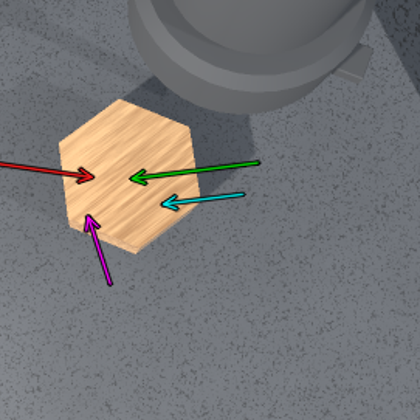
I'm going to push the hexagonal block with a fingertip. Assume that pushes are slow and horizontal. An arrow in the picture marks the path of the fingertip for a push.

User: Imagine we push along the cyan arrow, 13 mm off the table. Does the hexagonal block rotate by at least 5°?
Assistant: Yes
